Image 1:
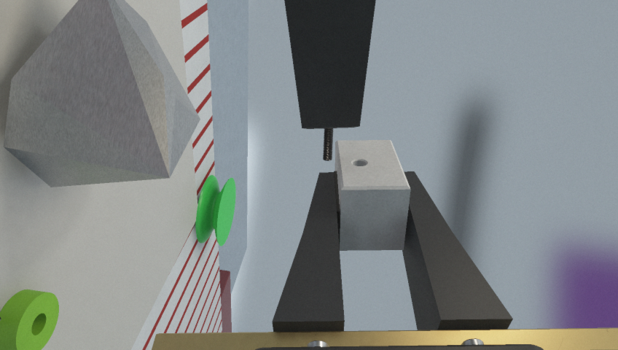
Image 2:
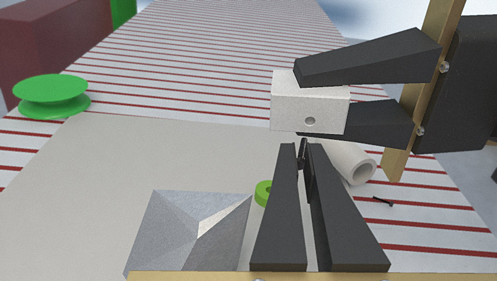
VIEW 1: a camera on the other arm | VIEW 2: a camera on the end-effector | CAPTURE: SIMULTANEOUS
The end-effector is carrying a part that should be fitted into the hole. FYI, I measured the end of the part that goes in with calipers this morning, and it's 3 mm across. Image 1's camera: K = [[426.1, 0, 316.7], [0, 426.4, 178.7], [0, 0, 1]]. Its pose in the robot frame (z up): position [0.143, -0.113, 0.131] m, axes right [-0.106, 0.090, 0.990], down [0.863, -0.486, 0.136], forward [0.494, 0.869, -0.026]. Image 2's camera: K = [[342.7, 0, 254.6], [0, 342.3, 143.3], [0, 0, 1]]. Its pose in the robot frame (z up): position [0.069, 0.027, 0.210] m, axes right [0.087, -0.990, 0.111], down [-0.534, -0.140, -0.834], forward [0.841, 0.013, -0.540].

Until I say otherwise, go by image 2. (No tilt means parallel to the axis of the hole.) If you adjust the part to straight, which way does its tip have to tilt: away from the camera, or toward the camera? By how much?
Toward the camera, 3 degrees
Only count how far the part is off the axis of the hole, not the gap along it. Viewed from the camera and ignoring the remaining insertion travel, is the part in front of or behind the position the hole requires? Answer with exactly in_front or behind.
behind
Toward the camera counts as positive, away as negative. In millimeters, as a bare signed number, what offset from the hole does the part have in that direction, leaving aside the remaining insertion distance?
-9.7
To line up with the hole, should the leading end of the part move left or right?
right
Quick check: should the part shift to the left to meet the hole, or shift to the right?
It should shift to the right.
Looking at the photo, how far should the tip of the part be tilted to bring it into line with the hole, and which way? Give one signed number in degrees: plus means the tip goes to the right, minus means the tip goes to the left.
-7°
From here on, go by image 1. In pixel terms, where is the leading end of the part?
[327, 159]
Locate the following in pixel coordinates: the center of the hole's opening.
[359, 162]
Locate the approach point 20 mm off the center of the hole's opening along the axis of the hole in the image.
[362, 100]
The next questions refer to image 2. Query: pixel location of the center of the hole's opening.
[310, 121]
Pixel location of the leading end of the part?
[304, 139]
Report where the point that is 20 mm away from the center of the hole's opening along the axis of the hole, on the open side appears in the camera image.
[311, 150]
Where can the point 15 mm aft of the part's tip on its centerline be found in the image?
[300, 160]
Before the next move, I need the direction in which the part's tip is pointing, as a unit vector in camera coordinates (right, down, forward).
[0.22, -0.58, 0.78]
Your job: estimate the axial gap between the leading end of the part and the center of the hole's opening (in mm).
0.3 mm
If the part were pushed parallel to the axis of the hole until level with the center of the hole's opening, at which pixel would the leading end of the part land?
[304, 139]
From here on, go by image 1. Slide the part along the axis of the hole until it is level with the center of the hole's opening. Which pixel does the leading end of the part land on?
[327, 160]
